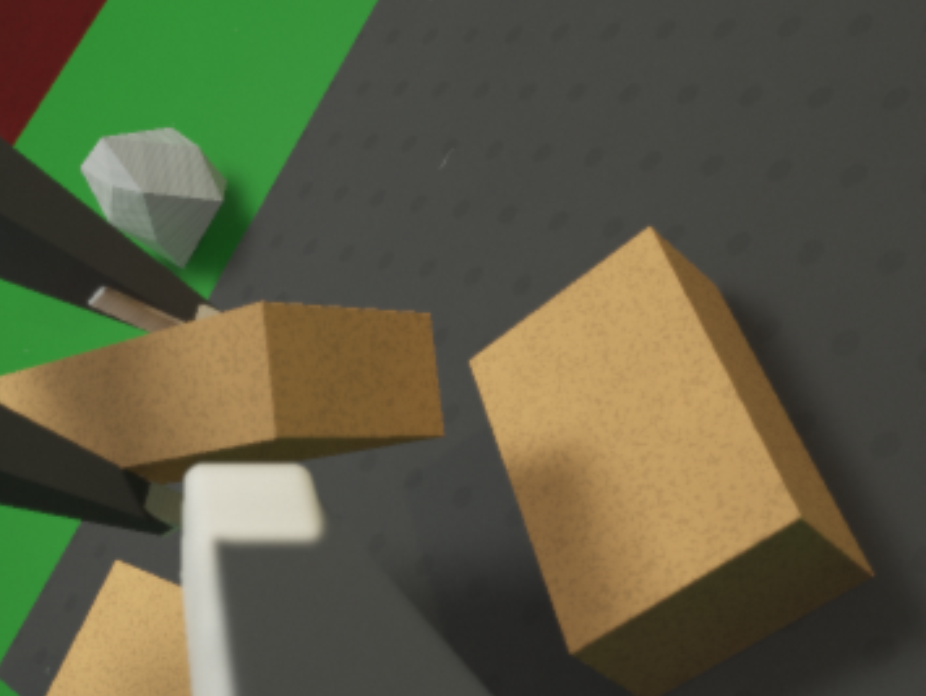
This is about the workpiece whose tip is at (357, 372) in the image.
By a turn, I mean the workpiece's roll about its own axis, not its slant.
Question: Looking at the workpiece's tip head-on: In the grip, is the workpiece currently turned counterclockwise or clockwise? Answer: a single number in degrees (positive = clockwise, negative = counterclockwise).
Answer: -28
